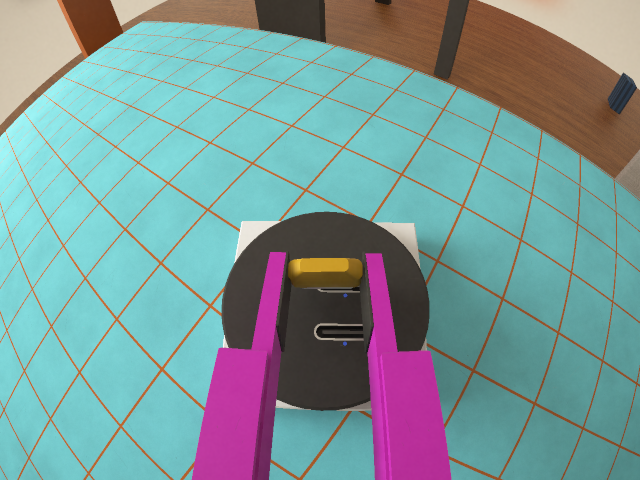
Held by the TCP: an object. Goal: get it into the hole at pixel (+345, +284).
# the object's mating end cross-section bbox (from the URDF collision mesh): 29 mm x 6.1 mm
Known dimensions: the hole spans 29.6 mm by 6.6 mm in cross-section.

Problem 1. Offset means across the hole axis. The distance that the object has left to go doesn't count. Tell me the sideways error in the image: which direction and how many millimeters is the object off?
Left, 10 mm
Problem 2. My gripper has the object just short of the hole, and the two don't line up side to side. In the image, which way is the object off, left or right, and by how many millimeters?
Left, 10 mm
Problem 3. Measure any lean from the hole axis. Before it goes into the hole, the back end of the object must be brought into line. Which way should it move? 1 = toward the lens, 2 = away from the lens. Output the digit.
2
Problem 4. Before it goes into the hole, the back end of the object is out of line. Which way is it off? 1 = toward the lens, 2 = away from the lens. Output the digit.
1
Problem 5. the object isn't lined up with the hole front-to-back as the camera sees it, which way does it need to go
back, away from the camera
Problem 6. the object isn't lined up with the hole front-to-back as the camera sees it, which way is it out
forward, toward the camera
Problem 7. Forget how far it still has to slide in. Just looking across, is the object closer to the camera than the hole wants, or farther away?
closer
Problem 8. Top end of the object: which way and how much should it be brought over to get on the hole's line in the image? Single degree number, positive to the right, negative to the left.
2°
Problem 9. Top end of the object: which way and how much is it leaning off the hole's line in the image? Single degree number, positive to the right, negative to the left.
-2°
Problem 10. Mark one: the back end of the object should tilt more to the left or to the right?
right
